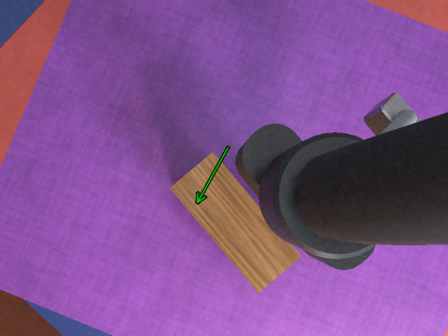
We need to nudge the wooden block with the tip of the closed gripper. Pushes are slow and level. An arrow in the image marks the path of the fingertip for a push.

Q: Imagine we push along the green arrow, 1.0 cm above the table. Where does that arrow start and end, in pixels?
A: From (228, 147) to (197, 202)

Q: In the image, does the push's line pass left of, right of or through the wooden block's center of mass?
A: Left of it

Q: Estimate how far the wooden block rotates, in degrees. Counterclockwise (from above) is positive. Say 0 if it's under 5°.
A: 36
